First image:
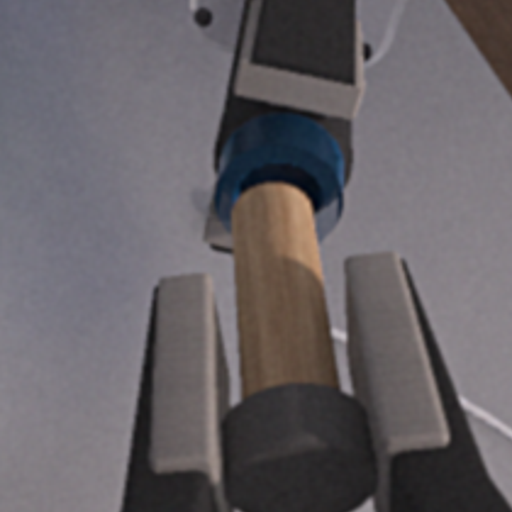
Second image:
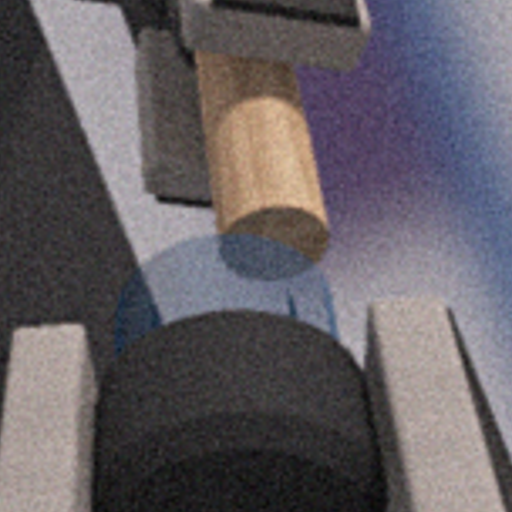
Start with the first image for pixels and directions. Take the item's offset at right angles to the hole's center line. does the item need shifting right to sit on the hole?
yes
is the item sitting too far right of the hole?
no
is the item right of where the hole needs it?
no
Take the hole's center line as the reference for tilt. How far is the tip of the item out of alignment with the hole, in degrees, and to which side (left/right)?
8 degrees, left
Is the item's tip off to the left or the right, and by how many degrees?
The left, 8°
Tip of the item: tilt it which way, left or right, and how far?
8° to the right
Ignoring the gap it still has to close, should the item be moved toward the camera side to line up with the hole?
No
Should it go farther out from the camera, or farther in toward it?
Farther out from the camera, 6 mm.
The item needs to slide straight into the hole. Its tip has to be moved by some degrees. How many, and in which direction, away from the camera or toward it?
3 degrees, away from the camera.
